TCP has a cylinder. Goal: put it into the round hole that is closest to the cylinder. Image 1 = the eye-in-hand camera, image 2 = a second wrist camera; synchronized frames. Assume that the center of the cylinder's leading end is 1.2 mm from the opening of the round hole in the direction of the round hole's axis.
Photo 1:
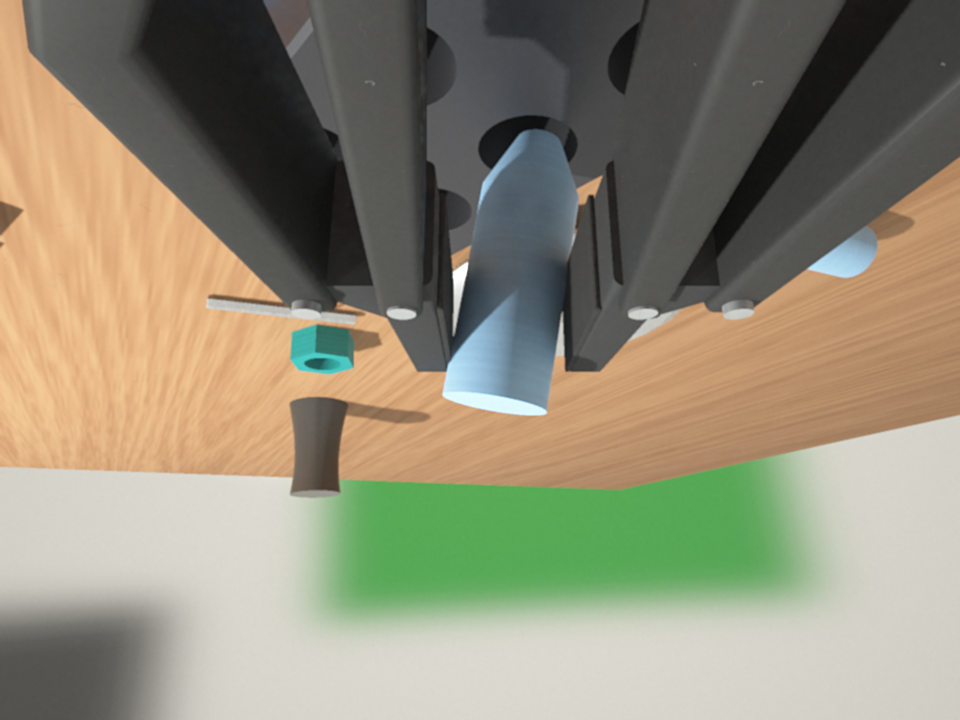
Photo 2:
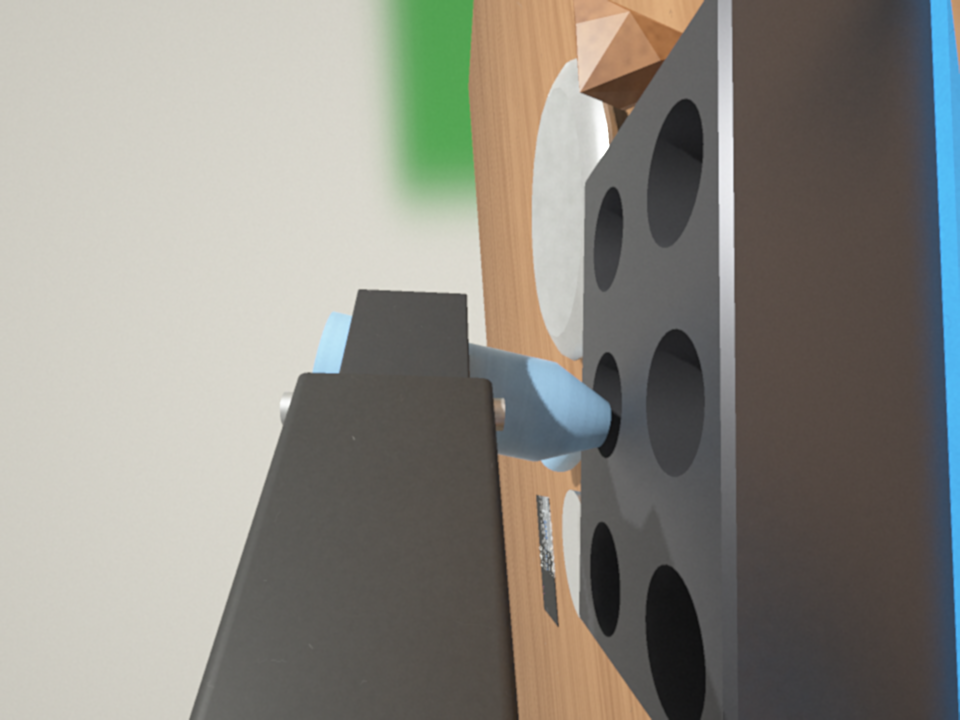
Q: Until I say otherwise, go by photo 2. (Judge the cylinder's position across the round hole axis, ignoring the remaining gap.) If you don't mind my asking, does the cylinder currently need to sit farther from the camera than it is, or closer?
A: farther
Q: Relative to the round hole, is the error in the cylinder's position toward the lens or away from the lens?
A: Toward the lens
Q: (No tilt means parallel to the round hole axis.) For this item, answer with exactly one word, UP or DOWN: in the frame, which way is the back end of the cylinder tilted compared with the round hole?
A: UP
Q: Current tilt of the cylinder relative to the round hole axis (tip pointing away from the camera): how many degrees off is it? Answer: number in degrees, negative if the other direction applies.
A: 4.0
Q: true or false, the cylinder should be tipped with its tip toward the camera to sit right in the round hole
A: true
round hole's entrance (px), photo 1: (527, 149)
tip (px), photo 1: (539, 143)
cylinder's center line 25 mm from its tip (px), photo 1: (522, 237)
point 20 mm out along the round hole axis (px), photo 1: (529, 219)
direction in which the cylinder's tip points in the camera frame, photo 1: [0.17, -0.96, 0.21]
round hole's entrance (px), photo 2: (605, 404)
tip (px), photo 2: (601, 424)
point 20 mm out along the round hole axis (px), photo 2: (521, 402)
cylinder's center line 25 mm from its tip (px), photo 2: (497, 401)
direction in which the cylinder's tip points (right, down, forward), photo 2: [0.97, 0.22, 0.12]
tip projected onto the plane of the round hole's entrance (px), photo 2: (606, 424)
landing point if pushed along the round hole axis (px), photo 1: (538, 139)
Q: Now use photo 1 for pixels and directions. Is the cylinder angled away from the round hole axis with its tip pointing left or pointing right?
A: right
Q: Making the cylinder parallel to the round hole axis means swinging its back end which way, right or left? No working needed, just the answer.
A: right
